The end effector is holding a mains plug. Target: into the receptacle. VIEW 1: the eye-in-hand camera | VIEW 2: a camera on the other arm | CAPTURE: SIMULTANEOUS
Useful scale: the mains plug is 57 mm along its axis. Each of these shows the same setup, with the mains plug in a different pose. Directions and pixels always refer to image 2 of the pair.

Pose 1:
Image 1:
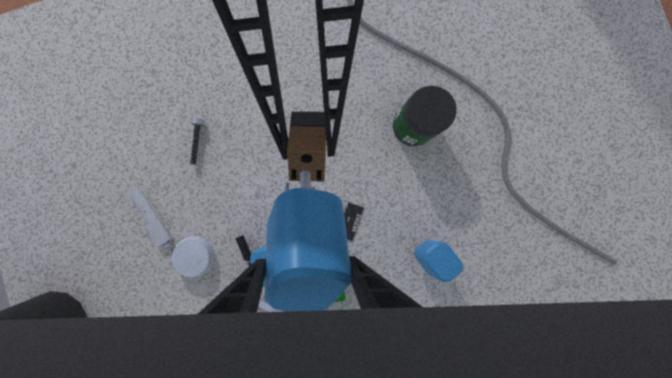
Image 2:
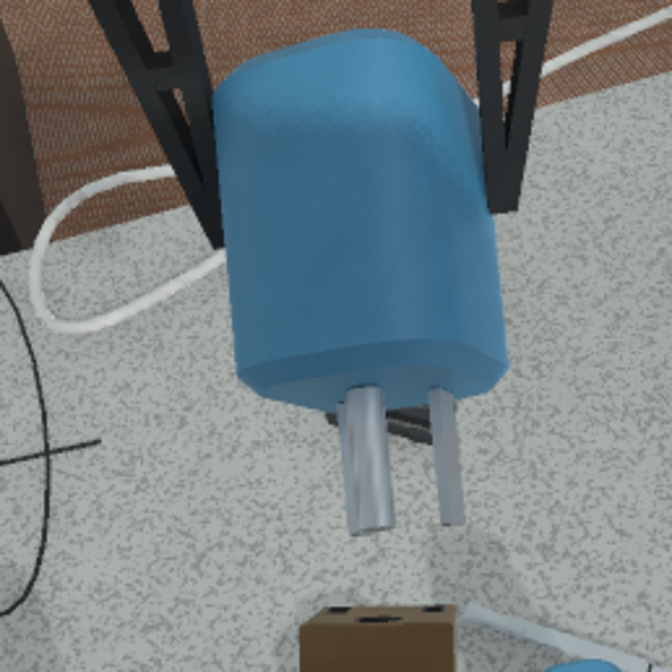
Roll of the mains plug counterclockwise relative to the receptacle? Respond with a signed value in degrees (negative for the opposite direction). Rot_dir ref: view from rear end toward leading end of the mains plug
-16
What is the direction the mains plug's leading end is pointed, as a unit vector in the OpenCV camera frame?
[0.09, 0.99, -0.06]

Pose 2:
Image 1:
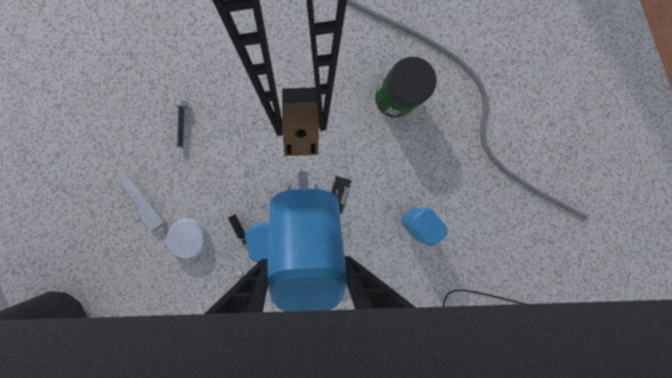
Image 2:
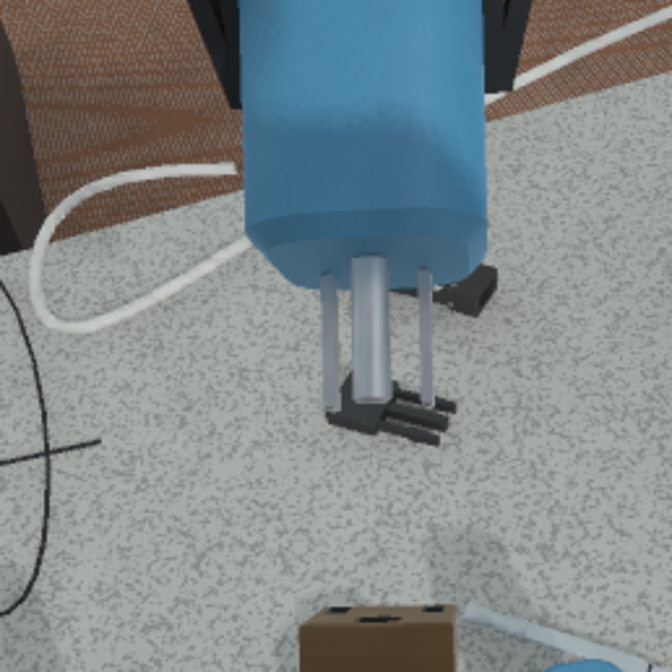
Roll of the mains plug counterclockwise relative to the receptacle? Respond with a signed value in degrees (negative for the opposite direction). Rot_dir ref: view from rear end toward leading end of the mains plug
0
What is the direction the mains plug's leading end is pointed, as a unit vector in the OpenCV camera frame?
[0.03, 1.00, 0.01]
